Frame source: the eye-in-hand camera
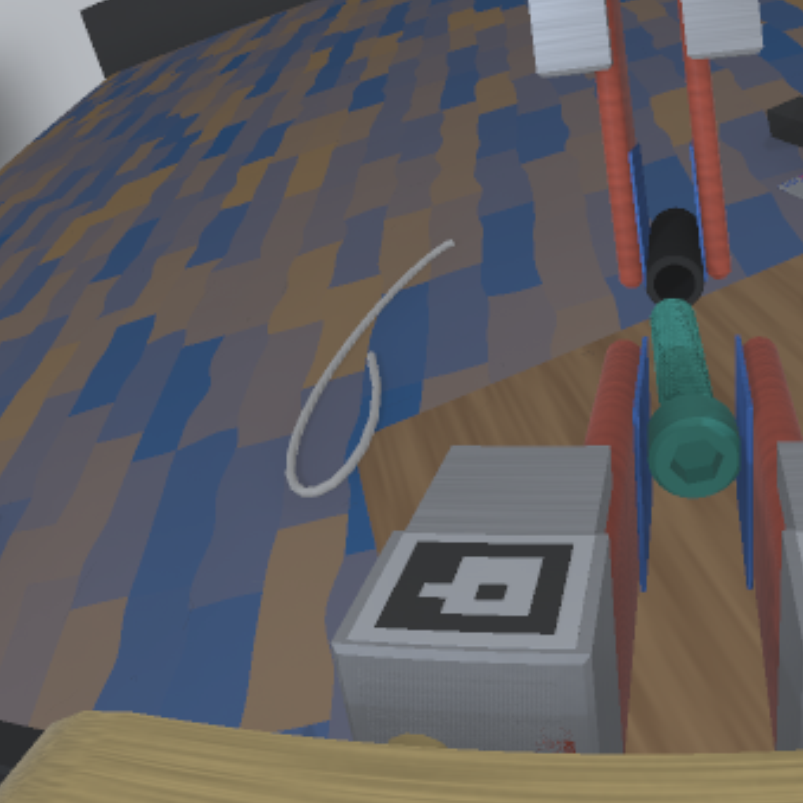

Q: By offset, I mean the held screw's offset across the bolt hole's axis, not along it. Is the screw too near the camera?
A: Yes
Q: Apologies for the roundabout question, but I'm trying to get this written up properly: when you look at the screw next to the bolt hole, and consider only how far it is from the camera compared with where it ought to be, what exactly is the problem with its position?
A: It's too close to the camera
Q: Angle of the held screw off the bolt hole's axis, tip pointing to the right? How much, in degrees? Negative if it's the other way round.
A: -4
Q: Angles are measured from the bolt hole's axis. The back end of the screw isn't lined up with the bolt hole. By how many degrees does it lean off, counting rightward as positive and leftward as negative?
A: +4°
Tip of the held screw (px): (672, 318)
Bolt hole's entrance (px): (674, 284)
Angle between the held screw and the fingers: 8 degrees
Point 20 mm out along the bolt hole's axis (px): (673, 324)
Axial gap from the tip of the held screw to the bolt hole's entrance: 29 mm
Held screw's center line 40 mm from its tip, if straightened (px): (670, 435)
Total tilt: 4 degrees
